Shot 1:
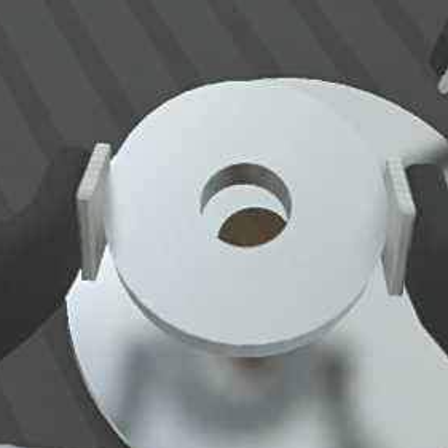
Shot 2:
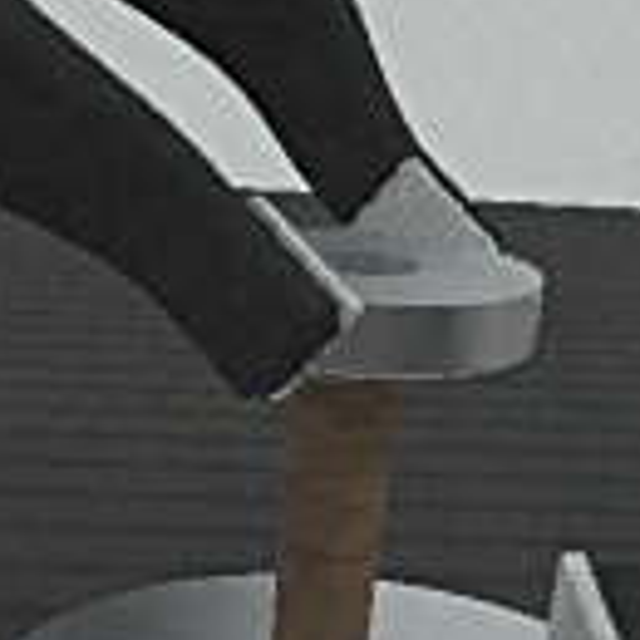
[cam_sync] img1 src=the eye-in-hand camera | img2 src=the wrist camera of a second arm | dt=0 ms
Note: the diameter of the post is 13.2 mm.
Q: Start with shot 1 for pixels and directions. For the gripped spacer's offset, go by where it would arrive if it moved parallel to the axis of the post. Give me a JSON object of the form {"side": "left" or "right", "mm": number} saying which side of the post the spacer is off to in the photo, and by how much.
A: {"side": "left", "mm": 2}
